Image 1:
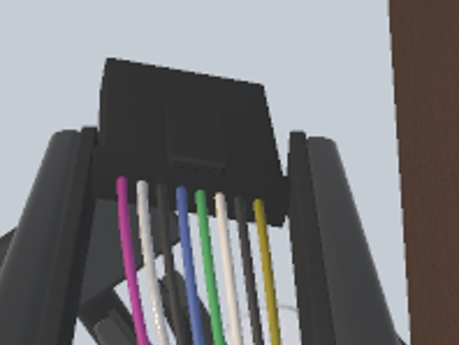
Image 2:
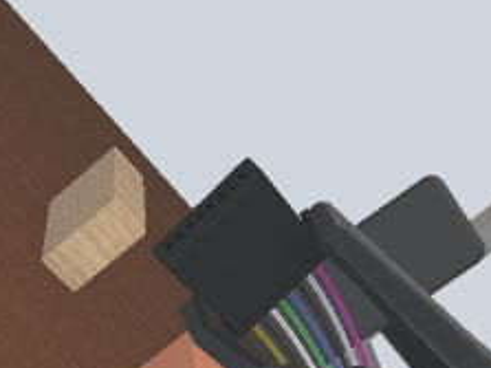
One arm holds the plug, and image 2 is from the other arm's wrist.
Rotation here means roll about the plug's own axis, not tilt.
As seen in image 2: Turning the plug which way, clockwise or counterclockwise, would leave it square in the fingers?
Clockwise

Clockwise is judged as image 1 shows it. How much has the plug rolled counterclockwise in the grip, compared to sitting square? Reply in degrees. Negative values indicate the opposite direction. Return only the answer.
-11

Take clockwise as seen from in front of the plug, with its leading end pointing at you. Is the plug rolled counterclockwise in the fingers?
Yes
